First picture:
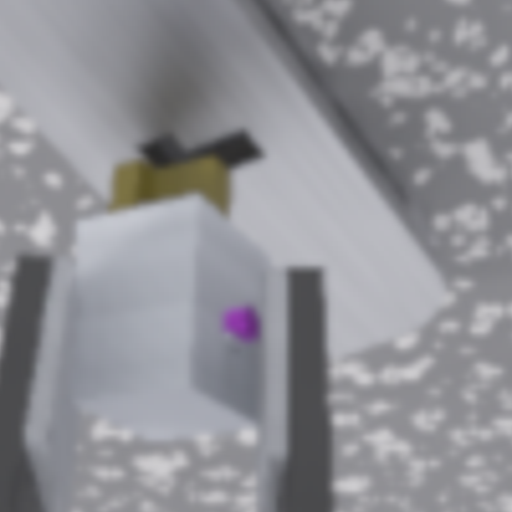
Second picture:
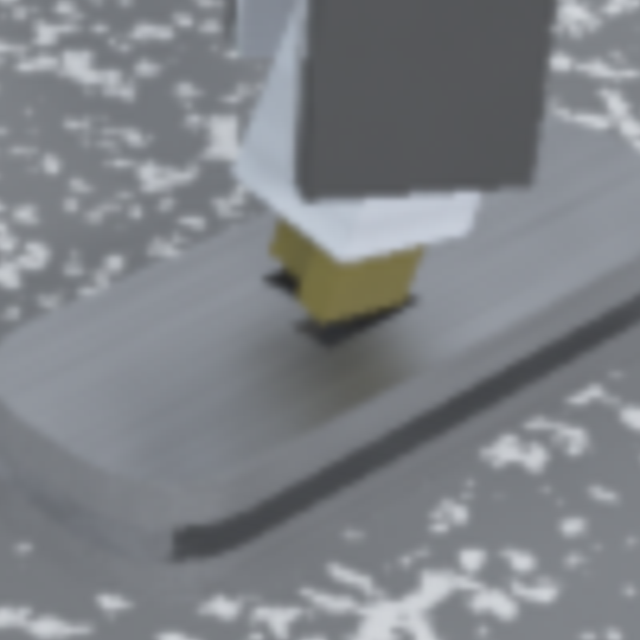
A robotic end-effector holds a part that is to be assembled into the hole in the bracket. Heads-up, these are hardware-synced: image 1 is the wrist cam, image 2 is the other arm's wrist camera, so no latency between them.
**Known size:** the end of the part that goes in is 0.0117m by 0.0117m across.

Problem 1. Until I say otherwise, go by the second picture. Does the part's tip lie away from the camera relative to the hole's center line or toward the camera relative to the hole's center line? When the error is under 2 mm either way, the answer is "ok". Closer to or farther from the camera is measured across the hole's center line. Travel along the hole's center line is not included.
Toward
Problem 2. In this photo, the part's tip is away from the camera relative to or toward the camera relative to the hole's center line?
Toward
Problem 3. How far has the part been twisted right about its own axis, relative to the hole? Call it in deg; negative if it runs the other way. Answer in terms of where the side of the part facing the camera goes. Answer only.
-2
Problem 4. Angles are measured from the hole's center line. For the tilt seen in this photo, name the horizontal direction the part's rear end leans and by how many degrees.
Right, 14°
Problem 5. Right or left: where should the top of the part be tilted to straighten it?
left
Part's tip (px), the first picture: [180, 174]
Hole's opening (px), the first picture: [208, 161]
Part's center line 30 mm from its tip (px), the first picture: [168, 412]
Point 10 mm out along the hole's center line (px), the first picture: [208, 222]
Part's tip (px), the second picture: [322, 281]
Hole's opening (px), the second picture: [328, 295]
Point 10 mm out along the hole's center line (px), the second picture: [334, 207]
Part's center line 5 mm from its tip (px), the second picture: [337, 237]
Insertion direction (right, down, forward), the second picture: [-0.05, 0.87, 0.49]
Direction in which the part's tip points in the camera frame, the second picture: [-0.29, 0.85, 0.44]
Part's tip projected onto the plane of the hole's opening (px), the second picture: [320, 315]
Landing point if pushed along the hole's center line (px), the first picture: [181, 151]
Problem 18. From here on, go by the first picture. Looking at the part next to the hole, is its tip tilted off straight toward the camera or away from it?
Its tip is tilted off toward the camera.
